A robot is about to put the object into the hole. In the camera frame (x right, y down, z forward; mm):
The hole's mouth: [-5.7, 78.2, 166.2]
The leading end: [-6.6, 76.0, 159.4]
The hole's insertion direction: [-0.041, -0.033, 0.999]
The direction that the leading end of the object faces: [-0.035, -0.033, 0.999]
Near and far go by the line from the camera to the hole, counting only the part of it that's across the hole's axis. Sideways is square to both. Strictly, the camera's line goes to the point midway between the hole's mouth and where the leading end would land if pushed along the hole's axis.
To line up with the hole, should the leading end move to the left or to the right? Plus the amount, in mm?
1.1 mm right

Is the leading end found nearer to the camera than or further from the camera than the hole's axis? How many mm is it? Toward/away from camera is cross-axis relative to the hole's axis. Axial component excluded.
2.5 mm nearer

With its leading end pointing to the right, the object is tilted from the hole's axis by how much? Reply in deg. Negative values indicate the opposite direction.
0
